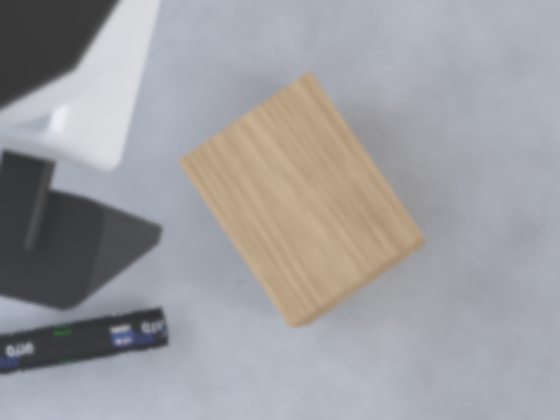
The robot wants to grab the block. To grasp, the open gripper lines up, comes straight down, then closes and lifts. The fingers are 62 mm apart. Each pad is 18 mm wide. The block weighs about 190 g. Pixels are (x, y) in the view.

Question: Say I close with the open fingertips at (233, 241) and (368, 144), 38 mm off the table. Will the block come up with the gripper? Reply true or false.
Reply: true
